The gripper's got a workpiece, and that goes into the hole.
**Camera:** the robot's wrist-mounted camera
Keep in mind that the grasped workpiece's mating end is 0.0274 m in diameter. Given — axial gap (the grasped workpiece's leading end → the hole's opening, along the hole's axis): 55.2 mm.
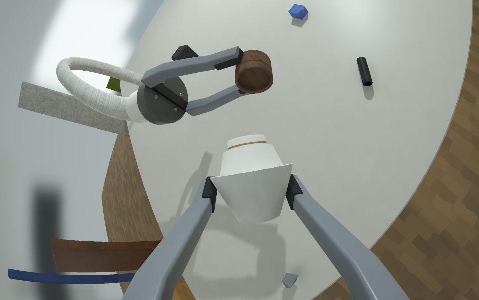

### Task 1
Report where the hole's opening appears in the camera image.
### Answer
(254, 81)
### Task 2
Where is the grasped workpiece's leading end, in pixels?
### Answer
(246, 139)
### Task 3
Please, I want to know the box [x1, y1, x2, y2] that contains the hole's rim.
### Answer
[237, 69, 270, 92]
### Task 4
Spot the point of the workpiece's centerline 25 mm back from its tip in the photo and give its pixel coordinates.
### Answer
(252, 174)
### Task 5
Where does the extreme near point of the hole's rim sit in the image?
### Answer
(254, 69)
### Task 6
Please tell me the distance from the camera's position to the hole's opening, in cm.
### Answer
16.8 cm
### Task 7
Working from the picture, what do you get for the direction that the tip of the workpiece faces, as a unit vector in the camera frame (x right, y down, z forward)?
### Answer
[-0.17, -0.98, 0.11]
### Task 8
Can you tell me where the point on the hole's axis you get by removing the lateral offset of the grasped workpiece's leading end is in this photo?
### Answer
(256, 138)
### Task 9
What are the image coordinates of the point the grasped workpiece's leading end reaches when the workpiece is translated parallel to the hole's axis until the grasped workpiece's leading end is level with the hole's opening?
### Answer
(245, 81)
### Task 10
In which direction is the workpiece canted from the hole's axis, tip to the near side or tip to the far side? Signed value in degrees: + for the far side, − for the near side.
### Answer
-19
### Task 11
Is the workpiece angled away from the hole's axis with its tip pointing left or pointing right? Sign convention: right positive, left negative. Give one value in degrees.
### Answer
-9
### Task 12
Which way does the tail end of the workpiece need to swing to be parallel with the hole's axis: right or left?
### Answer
left
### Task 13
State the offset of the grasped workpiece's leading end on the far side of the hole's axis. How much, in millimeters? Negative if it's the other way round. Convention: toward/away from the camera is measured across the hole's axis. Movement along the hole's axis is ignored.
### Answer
0
